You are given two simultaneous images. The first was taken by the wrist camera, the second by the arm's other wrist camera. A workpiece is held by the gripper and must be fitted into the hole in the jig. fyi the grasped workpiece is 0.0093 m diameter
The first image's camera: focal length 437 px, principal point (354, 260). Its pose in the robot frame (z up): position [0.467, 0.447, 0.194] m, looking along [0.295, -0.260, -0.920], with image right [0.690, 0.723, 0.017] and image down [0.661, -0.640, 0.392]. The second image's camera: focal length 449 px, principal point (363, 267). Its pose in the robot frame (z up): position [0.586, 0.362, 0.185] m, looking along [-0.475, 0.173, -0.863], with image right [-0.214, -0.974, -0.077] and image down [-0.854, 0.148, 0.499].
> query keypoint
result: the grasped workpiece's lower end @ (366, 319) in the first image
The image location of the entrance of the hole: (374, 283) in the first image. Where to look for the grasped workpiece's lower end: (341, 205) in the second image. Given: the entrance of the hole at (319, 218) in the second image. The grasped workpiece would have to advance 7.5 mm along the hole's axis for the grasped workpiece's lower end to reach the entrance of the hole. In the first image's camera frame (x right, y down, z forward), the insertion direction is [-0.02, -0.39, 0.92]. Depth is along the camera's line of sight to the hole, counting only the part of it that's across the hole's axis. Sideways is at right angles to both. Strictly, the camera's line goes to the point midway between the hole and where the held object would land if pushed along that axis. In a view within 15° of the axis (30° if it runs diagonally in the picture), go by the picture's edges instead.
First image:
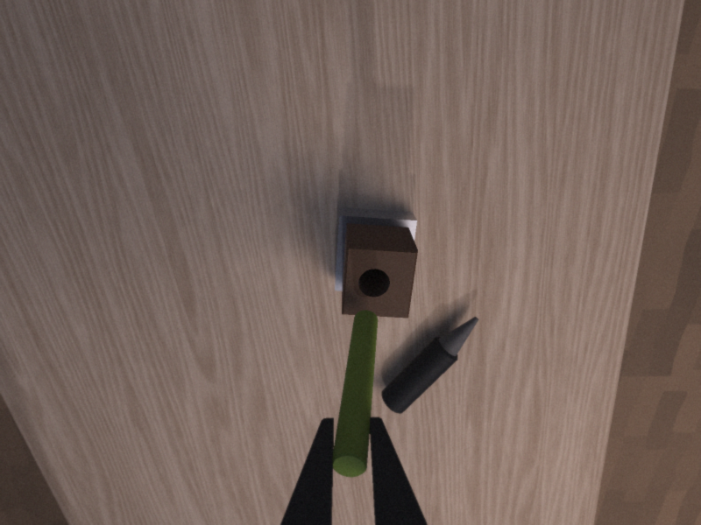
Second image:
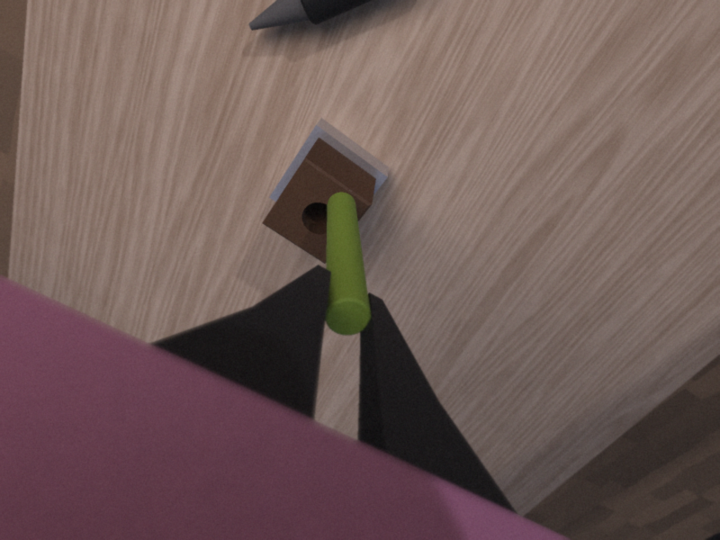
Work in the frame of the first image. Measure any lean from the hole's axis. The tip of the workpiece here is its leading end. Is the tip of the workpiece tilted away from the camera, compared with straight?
No
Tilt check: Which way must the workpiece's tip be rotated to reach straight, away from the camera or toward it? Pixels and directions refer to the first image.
The tip must be rotated 5° away from the camera.
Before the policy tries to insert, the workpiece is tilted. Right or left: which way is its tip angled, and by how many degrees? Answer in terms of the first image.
Right, 7 degrees
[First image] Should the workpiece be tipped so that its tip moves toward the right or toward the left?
Its tip should move toward the left.
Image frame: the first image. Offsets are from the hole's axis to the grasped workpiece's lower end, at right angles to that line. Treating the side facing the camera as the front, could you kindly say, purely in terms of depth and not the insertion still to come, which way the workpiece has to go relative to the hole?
Toward the front
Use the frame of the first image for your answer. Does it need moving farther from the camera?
No.
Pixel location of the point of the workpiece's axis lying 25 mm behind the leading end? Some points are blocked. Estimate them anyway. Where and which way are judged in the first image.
(360, 363)
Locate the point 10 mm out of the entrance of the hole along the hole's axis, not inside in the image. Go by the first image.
(375, 295)
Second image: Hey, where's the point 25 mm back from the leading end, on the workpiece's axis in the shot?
(343, 237)
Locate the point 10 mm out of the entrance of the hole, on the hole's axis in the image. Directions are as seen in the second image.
(314, 230)
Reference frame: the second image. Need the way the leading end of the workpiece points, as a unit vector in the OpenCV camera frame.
[-0.06, -0.48, 0.88]
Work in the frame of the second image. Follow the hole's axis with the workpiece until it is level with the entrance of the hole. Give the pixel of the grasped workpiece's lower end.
(344, 196)
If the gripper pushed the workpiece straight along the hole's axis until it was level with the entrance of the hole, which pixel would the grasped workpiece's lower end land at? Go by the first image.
(365, 309)
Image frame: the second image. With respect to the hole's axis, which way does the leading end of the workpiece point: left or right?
left
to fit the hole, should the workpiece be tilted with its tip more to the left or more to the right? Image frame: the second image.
right
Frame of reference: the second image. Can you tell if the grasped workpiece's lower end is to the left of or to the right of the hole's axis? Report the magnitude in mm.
5.5 mm right
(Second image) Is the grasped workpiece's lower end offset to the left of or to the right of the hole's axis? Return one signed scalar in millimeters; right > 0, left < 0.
5.5
